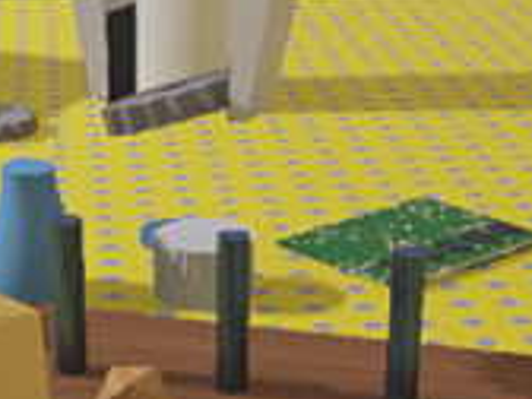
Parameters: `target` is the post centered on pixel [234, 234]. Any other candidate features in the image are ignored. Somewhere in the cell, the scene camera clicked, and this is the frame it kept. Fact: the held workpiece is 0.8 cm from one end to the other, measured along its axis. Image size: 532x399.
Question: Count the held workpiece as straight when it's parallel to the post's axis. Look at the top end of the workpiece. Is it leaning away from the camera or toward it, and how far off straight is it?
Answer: Away from the camera, 9 degrees
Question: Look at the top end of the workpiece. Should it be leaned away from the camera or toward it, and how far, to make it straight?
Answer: Toward the camera, 9 degrees
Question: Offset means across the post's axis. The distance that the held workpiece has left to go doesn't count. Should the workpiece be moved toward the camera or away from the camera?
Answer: toward the camera
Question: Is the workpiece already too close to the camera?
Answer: No
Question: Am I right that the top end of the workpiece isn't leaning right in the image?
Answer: Yes
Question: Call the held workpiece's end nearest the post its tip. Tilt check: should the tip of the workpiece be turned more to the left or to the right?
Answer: left
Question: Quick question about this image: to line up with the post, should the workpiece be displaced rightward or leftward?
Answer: It should be displaced rightward.
